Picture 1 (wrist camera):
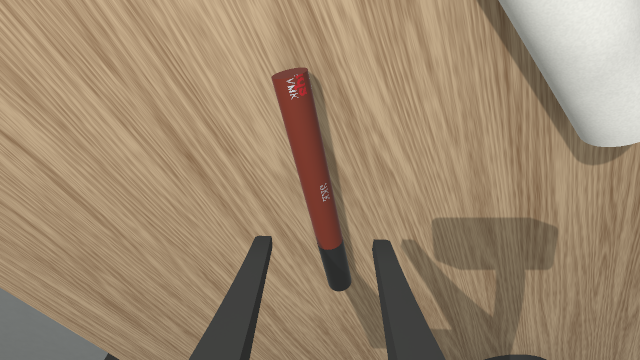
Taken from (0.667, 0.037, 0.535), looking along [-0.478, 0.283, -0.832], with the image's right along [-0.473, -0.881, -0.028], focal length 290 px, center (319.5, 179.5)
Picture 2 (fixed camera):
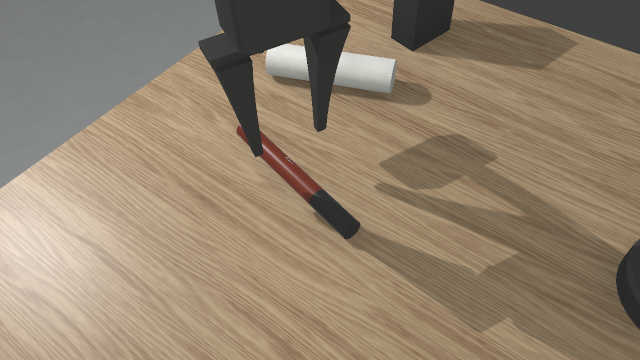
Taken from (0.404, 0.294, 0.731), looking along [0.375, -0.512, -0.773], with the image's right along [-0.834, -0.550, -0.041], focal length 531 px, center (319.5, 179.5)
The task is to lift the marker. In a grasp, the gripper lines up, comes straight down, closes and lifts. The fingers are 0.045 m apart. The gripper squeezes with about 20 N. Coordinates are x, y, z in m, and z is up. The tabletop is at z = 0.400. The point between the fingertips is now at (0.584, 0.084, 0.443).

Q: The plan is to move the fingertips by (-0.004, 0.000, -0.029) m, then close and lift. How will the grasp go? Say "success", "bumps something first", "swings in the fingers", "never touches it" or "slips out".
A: slips out

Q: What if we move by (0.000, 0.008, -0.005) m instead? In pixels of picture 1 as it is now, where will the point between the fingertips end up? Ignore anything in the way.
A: (306, 240)
